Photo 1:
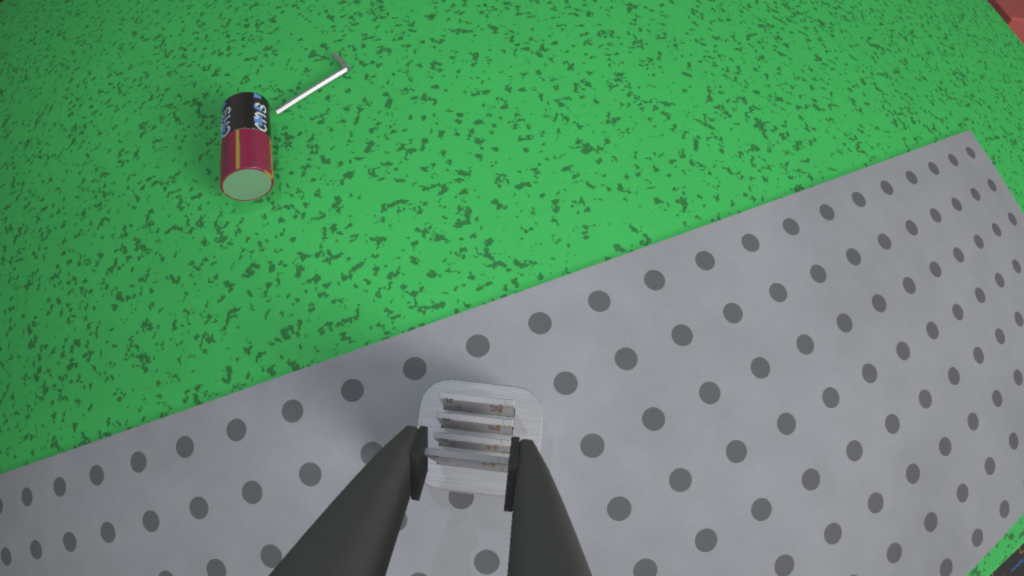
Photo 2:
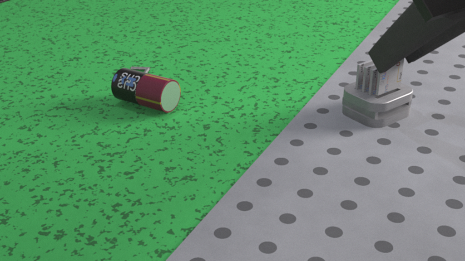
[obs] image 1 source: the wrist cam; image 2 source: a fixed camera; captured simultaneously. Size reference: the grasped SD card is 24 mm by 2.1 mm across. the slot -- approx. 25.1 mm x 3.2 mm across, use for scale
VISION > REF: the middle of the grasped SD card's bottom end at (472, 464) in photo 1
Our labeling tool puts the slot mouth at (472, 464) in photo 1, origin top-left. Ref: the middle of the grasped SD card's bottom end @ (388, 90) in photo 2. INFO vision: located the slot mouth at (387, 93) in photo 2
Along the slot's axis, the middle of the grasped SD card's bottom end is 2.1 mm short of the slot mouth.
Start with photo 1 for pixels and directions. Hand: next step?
It's lined up and straight, so guide it straight in.
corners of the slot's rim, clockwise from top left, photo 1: (437, 455), (509, 463), (508, 472), (436, 464)
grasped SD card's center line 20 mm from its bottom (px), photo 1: (469, 459)
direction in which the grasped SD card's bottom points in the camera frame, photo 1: [-0.01, 0.38, 0.92]
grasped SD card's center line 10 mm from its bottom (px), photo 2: (389, 78)
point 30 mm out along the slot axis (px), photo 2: (392, 54)
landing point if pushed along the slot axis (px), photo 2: (387, 93)
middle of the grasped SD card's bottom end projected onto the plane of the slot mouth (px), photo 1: (473, 464)
